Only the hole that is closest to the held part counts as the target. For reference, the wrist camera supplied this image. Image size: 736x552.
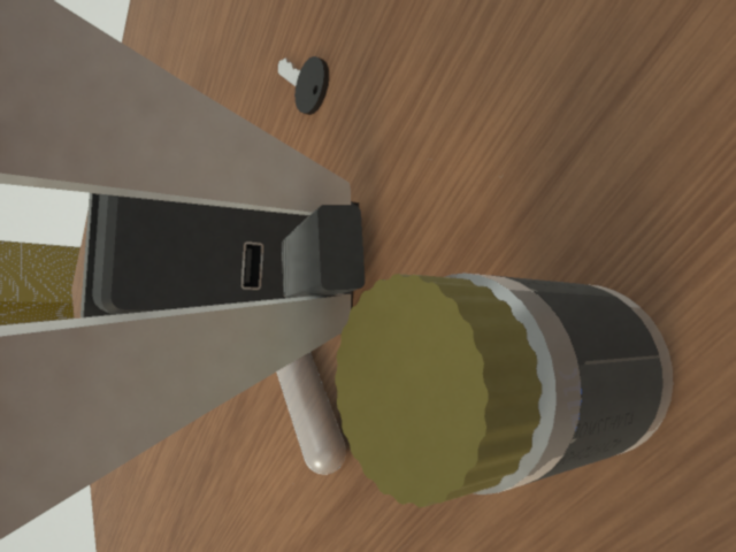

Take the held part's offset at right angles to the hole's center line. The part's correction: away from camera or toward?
Toward the camera.
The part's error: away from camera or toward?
Away from the camera.
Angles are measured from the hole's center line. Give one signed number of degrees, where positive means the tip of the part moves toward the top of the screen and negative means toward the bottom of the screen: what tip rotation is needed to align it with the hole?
6
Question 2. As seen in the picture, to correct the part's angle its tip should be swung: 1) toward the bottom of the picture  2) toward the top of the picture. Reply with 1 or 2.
2
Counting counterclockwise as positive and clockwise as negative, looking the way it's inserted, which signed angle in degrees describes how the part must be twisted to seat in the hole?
-5°
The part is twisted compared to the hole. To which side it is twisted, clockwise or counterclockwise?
Counterclockwise
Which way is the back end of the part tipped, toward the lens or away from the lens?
Toward the lens
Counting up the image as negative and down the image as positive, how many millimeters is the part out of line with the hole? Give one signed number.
+1.7 mm
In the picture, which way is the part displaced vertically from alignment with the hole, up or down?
Down
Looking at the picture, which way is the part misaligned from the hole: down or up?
Down
